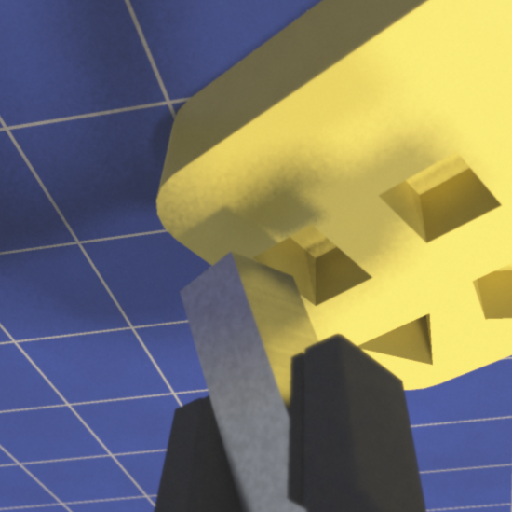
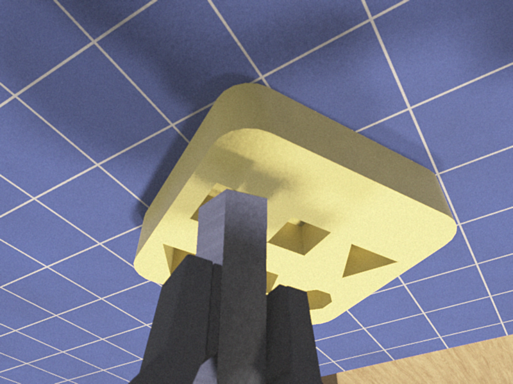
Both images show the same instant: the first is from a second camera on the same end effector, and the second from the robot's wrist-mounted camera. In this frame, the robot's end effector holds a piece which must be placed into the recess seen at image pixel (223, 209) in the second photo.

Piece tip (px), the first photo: (237, 281)
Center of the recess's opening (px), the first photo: (313, 267)
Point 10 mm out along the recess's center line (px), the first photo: (313, 306)
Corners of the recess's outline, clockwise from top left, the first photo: (252, 257), (311, 224), (372, 277), (315, 306)
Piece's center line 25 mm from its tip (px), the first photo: (280, 405)
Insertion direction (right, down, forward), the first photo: [-0.01, -0.73, 0.69]
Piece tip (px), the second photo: (232, 202)
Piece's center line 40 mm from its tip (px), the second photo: (225, 351)
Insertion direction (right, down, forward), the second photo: [0.00, -0.73, 0.69]
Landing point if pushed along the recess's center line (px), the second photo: (233, 174)
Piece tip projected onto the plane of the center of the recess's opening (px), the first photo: (242, 235)

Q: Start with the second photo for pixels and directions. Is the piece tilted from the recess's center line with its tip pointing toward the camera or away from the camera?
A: Toward

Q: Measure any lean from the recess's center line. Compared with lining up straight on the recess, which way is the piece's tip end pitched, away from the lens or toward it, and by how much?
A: Toward the lens, 21.5°

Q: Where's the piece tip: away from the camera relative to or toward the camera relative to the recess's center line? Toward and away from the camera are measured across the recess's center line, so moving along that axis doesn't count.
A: Toward

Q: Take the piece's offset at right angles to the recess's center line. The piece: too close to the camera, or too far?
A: Too close

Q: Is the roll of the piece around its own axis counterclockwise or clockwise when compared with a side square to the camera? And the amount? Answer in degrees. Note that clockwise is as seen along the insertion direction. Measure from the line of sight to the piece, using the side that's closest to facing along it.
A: Clockwise, 26.6°

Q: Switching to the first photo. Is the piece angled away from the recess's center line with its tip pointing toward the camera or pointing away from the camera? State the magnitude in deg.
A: Toward, 7.8°

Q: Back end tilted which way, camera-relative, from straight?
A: Away from the camera.
